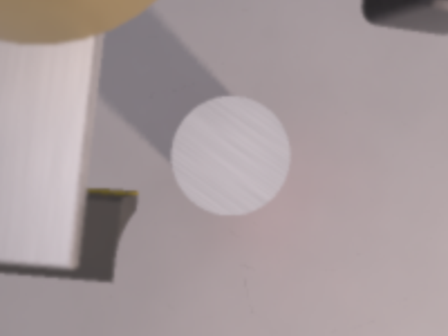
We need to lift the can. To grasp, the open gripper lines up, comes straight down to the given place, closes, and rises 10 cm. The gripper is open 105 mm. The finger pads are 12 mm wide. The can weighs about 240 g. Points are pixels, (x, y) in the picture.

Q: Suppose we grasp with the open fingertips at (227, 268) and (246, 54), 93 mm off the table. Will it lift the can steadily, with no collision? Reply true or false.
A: true
